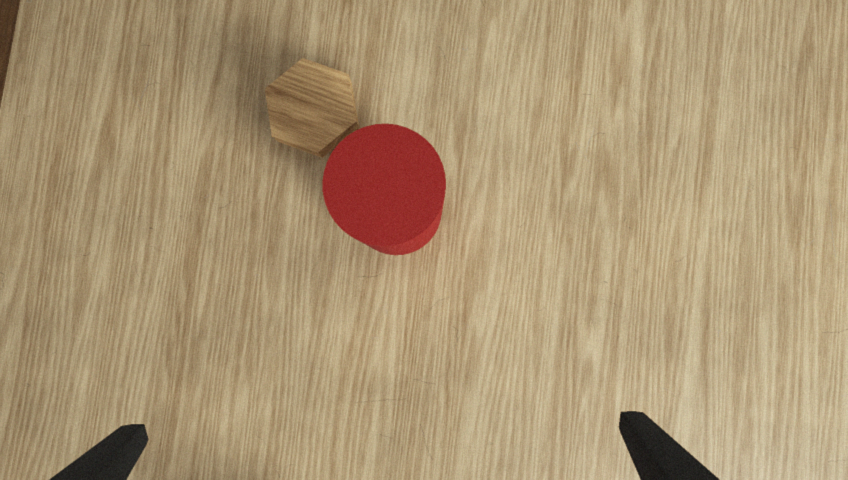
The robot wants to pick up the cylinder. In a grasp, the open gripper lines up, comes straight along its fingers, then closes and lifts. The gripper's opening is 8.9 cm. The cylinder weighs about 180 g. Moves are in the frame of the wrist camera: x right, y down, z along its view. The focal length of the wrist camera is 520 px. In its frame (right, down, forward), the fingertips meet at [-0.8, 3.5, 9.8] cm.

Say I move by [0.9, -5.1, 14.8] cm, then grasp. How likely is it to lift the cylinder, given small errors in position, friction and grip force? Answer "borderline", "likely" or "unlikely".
borderline

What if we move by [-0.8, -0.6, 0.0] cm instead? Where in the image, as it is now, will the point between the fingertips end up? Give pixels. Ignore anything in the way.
[338, 393]

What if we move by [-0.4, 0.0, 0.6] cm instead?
[364, 414]
